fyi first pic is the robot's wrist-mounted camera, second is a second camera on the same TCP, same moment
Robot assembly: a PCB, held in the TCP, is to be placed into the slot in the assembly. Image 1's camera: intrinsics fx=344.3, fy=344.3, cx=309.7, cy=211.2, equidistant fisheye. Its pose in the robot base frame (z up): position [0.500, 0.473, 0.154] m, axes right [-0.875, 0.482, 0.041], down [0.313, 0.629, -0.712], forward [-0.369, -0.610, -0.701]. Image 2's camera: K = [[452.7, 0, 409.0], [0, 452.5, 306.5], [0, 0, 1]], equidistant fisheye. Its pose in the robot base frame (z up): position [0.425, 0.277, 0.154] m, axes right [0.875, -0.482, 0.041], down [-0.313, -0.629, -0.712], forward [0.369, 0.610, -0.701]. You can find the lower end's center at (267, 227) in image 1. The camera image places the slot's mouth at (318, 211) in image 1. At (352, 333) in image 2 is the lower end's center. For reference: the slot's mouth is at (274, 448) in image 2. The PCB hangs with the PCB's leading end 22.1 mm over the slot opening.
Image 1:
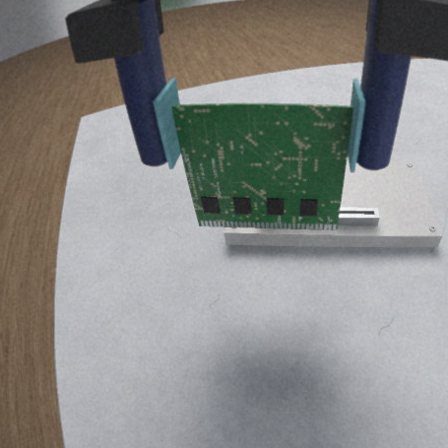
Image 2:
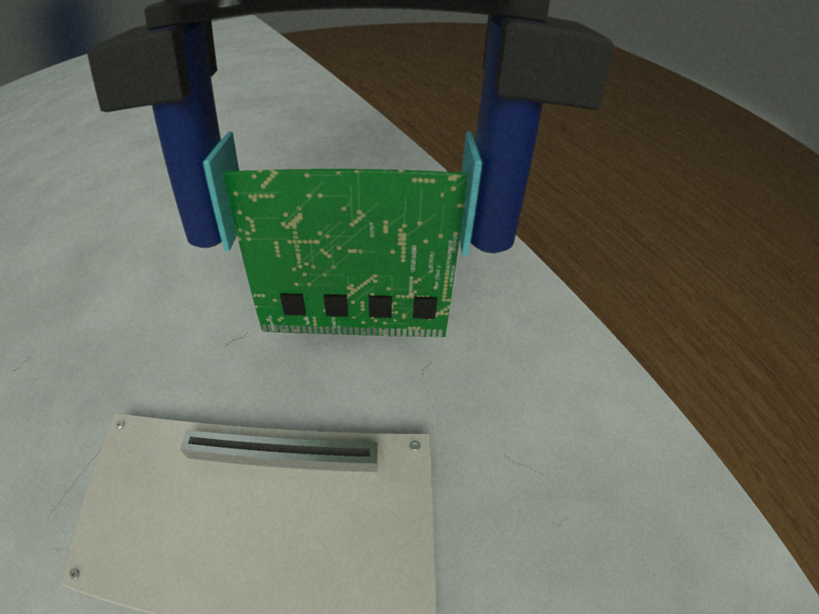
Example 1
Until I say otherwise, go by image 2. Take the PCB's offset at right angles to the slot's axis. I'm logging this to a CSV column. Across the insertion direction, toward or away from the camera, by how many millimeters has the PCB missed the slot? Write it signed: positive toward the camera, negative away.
-24.5
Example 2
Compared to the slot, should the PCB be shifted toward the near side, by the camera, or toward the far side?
Toward the near side, 24.5 mm.
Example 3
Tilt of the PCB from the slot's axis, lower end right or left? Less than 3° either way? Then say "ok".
ok
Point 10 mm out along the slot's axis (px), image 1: (319, 198)
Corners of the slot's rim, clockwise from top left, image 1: (261, 208), (374, 210), (375, 214), (261, 212)
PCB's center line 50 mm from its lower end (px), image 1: (261, 131)
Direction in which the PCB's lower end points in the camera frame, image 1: [-0.04, 0.71, 0.70]
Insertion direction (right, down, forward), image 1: [-0.04, 0.71, 0.70]
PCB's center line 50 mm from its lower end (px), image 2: (344, 207)
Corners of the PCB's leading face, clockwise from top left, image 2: (265, 329), (442, 334), (442, 337), (265, 332)
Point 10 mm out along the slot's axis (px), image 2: (268, 433)
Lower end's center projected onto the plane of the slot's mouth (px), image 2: (355, 372)
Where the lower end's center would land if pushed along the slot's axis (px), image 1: (269, 257)
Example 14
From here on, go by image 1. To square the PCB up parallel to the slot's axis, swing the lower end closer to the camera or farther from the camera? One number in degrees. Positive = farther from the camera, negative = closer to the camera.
0
